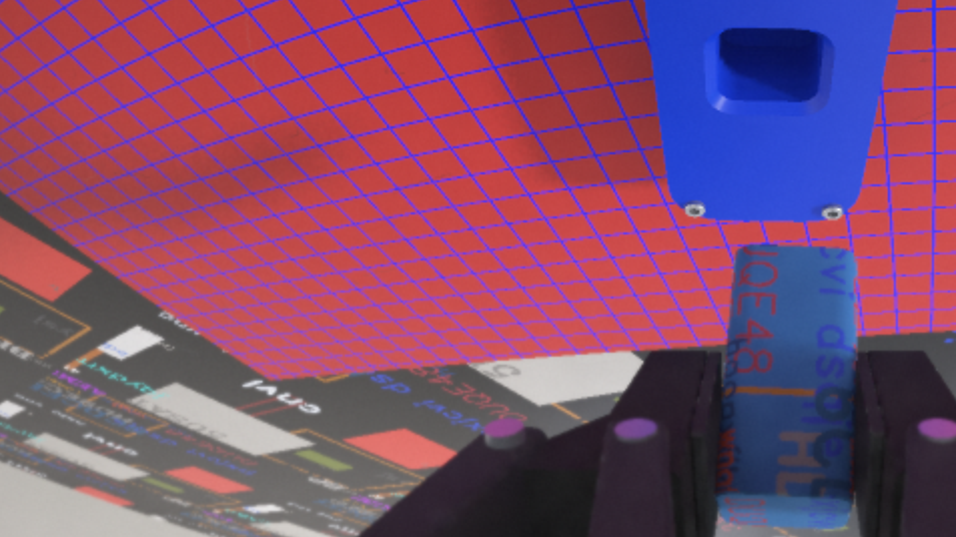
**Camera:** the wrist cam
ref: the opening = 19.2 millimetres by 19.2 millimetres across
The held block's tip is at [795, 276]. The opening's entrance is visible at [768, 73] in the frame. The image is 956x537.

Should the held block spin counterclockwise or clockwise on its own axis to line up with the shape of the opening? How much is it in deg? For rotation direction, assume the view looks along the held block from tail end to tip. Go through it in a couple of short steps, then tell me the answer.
Across its tip, its midline runs from [736, 274] to [854, 278]
Matched to the opening, that would run from [736, 272] to [854, 280]
So it's rolled about 2° counterclockwise
Answer: clockwise, 2 degrees
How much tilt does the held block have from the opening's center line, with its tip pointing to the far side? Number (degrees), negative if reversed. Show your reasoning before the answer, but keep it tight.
If it were straight, the held block would be seen about 59° from end-on
It's seen about 60° from end-on
Its tail end leans 60 - 59 = 1° to the far side, so its tip points to the near side
Answer: -1
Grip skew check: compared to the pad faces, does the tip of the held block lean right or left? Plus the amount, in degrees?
right, 3 degrees
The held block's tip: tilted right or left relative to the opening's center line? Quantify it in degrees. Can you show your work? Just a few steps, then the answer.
Tip at [795, 276]
30 mm back along its center line: [786, 463]
If it were straight, that would be at [796, 463]
The difference has a component of 10.2 px left
At about 7.2 px/mm, that's 10.2 / 7.2 = 1.4 mm
Its tail end leans asin(1.4 / 30) = 3° that way, so its tip points right
Answer: right, 3 degrees
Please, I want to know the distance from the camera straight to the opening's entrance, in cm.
15.3 cm
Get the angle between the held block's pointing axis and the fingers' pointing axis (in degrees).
43 degrees
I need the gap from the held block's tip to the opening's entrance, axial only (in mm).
43.4 mm
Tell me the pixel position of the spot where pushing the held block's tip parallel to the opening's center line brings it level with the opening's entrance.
[794, 73]
